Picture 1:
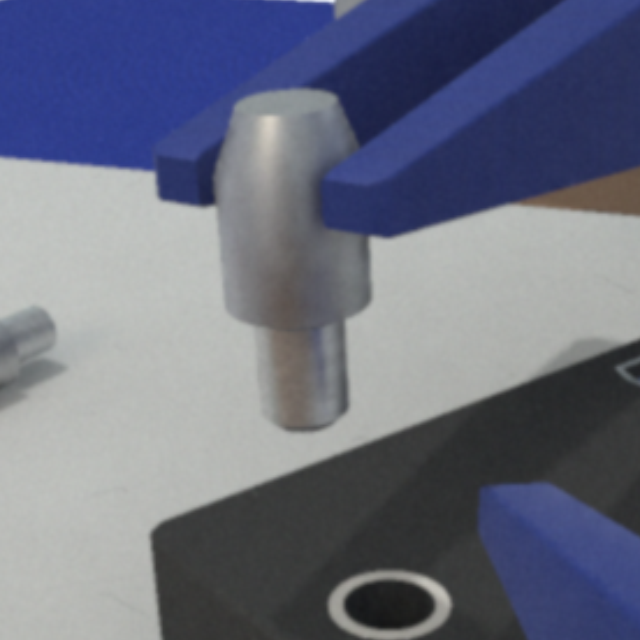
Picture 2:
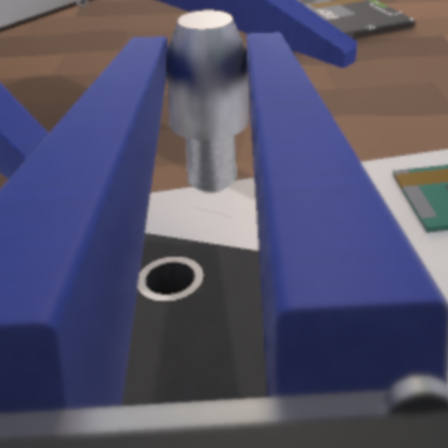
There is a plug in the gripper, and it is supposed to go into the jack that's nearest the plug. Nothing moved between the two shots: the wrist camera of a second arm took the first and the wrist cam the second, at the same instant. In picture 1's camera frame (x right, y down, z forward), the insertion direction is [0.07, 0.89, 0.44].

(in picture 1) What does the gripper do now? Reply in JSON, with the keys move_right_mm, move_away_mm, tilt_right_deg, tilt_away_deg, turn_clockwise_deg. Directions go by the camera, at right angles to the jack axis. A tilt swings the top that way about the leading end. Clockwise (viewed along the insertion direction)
{"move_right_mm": 8.5, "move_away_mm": -5.0, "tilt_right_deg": 1, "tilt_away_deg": 0, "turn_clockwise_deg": 0}
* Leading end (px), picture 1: x=305, y=418
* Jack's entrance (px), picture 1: x=389, y=604
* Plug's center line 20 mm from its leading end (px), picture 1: x=294, y=246
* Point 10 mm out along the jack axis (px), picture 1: x=387, y=528
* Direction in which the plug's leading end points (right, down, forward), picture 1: [0.08, 0.90, 0.44]
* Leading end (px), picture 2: x=212, y=183
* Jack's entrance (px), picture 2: x=170, y=278
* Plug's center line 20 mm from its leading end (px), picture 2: x=208, y=93
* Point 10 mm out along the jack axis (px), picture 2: x=166, y=236
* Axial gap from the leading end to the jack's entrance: 21.3 mm
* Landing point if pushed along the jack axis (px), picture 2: x=217, y=272
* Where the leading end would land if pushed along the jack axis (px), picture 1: x=313, y=582
